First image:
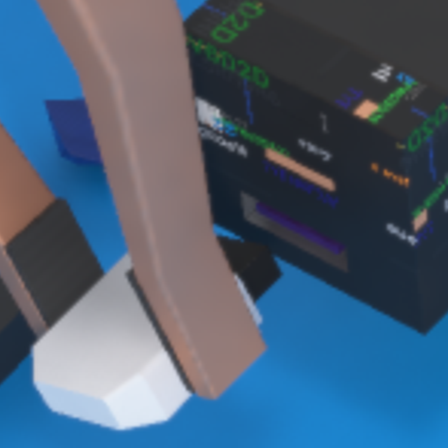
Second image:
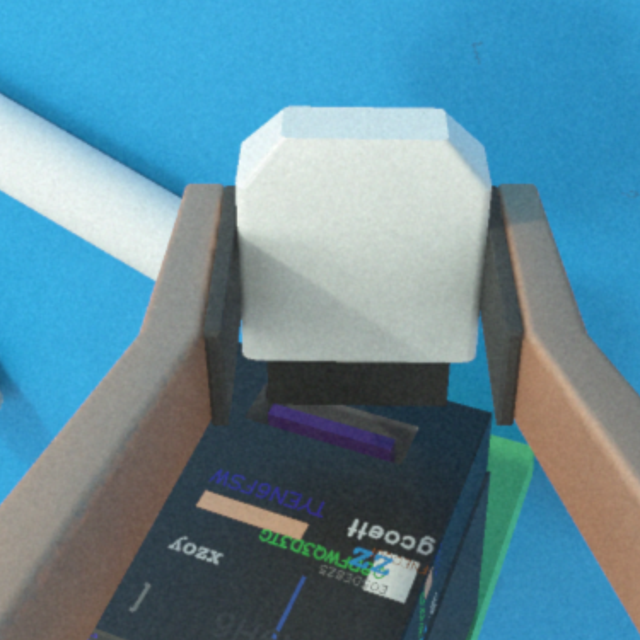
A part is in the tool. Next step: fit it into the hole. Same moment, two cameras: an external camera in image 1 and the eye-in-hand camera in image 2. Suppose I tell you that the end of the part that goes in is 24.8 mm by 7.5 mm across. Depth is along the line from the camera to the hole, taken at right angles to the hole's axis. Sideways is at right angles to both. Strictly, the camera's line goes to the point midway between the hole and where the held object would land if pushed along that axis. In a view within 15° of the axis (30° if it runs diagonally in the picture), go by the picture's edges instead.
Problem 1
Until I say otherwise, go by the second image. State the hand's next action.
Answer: Tilt the part's rear end 2 degrees nearer to the camera, pivoting on its tip. Turn it 21 degrees clockwise, as seen from its rear end. Move the part 4 mm to the left and 5 mm further from the camera. Then push it straight in.
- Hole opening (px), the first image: (294, 232)
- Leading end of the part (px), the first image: (230, 249)
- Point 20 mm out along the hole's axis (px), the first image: (226, 298)
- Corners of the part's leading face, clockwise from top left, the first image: (178, 224), (267, 244), (284, 274), (195, 253)
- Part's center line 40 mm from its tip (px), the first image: (89, 392)
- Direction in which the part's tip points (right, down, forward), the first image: [0.54, -0.63, 0.56]
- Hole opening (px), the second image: (330, 422)
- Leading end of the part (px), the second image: (357, 388)
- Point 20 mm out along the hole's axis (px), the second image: (329, 322)
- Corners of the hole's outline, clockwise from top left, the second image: (265, 383), (418, 427), (401, 465), (243, 417)
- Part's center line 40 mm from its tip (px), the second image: (363, 146)
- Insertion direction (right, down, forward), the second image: [0.00, 0.83, 0.55]
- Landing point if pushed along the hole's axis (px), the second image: (357, 445)
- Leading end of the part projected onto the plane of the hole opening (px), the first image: (271, 210)
